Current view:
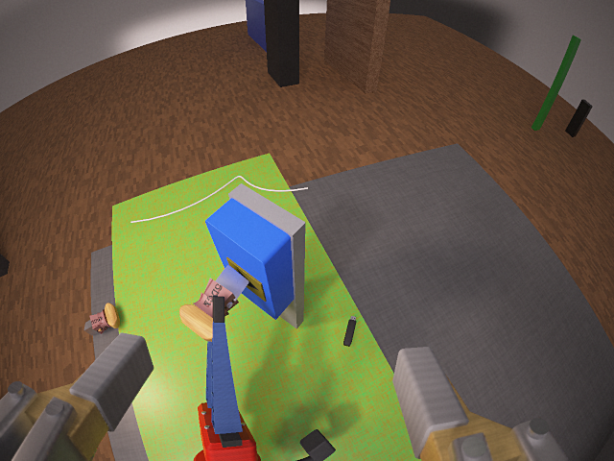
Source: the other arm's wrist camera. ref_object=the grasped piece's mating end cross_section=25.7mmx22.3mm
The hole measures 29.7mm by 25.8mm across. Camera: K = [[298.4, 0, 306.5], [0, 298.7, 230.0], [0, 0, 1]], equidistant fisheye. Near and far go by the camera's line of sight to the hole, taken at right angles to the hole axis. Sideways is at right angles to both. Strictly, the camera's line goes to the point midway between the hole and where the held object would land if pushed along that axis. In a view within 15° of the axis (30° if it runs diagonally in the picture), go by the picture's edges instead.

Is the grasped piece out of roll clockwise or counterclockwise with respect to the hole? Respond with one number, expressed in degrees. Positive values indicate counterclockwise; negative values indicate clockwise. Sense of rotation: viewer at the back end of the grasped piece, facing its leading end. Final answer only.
-2
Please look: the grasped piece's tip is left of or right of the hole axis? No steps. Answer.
left
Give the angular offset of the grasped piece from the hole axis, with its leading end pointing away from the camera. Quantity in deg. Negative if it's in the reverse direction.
-2
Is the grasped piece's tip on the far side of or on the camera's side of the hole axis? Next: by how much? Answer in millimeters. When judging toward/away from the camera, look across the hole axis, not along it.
Unclear from this view: probably between 14.0 mm to the camera's side and 4.0 mm to the far side. I'd look again from closer, or from another side.
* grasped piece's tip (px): [237, 273]
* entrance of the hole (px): [246, 280]
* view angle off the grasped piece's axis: 78°
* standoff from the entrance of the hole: 2.9 mm
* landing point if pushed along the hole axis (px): [239, 271]
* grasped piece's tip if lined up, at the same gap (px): [244, 282]
